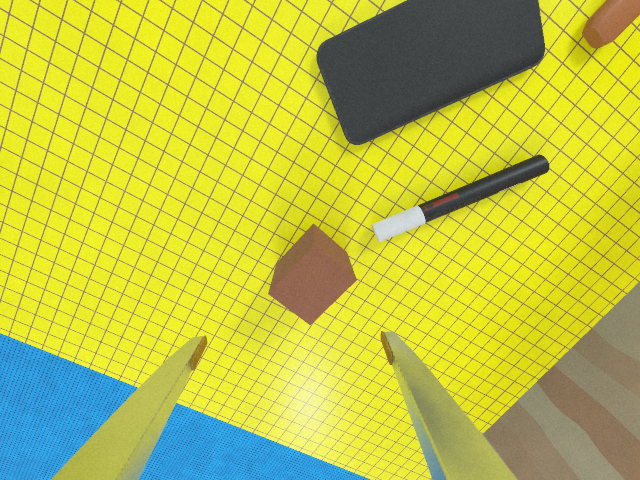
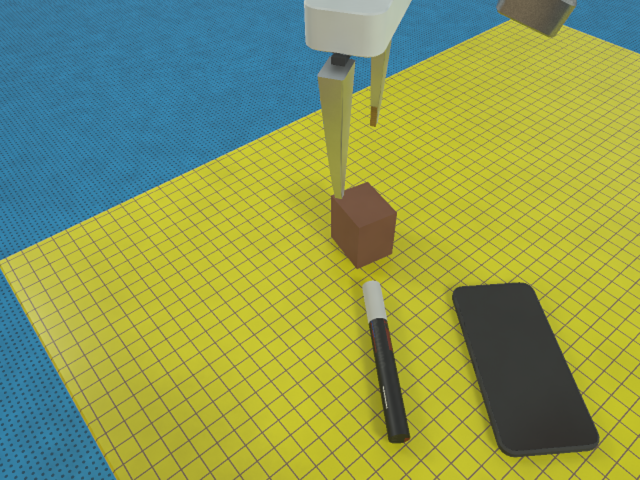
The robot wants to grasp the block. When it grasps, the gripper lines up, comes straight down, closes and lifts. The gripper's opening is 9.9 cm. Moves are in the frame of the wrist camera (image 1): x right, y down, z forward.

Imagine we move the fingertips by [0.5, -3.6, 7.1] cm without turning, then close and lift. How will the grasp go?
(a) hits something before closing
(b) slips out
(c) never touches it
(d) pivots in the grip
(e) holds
e

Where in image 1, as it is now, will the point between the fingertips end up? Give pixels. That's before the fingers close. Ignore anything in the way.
[309, 263]

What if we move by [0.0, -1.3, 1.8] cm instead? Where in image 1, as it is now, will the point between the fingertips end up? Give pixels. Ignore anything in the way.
[297, 307]

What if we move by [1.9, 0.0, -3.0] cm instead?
[330, 358]

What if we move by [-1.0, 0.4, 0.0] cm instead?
[277, 344]

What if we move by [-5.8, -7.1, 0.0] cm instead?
[192, 213]
